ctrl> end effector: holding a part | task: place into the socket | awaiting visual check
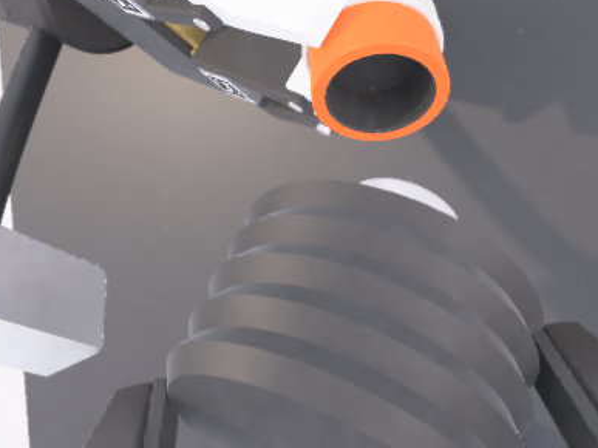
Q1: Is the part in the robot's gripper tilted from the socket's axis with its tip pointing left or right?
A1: right

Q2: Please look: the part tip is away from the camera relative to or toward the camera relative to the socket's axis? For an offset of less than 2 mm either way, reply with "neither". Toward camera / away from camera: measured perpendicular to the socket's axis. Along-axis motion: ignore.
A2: toward

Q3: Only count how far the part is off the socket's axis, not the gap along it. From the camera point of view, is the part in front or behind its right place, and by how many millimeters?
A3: In front, 3 mm
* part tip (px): [402, 217]
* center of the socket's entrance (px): [380, 95]
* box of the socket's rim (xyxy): [327, 55, 433, 131]
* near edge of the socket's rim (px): [373, 56]
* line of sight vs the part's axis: 55°
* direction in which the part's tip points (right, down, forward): [0.40, -0.63, 0.67]
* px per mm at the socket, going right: 4.9
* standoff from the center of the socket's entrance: 32 mm
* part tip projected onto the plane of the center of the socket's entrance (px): [378, 84]
